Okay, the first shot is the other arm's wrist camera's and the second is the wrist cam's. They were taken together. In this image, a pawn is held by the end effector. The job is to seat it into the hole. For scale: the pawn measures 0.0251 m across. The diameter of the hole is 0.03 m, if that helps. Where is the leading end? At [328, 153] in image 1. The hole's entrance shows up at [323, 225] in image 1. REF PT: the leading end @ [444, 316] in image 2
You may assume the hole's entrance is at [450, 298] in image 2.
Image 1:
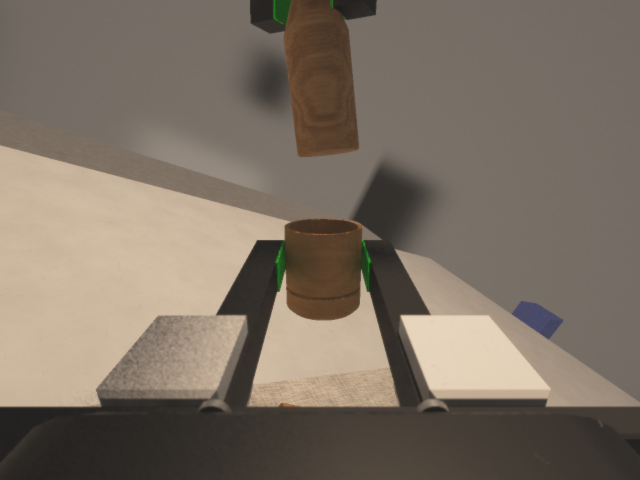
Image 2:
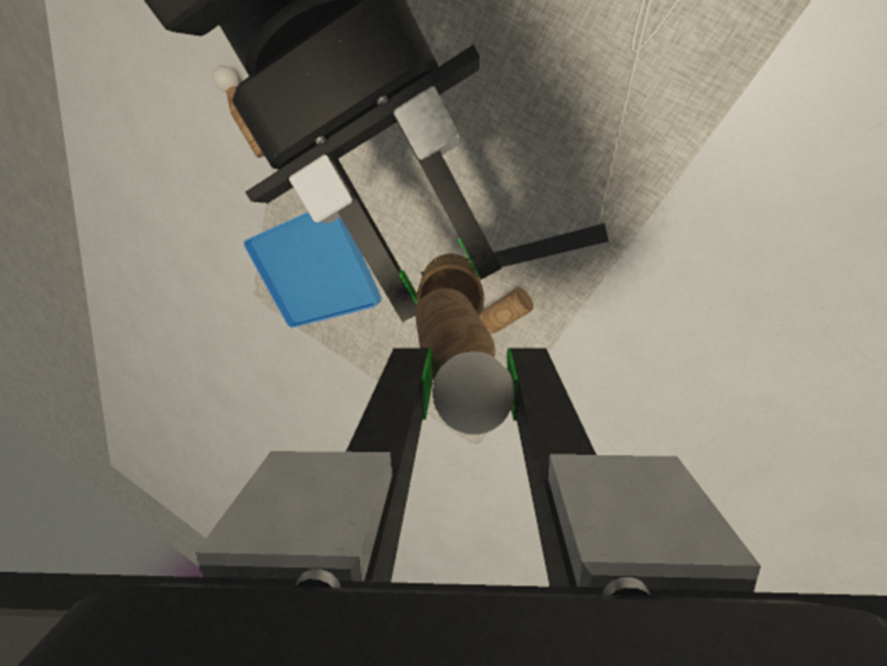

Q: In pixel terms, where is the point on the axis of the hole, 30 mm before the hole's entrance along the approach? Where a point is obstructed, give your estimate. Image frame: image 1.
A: [323, 154]
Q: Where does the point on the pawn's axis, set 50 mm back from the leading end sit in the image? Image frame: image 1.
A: [314, 17]
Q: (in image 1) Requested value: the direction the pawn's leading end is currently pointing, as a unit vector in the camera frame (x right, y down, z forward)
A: [0.11, 0.98, 0.18]
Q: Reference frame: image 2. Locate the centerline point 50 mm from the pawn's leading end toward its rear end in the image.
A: [461, 361]
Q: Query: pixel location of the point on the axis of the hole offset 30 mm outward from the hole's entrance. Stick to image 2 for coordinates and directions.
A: [449, 315]
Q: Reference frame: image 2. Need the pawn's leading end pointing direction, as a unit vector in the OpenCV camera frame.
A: [-0.12, -0.32, 0.94]
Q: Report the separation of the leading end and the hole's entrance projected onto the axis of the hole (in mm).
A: 30 mm
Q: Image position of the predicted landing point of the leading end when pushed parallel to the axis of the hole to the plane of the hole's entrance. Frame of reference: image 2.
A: [445, 298]
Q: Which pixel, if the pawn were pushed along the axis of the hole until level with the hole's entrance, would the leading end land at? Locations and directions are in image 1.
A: [328, 226]
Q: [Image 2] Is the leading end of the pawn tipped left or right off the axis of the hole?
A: Left
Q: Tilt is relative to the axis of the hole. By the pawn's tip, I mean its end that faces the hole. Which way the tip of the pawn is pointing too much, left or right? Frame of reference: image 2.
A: It points too much to the left.
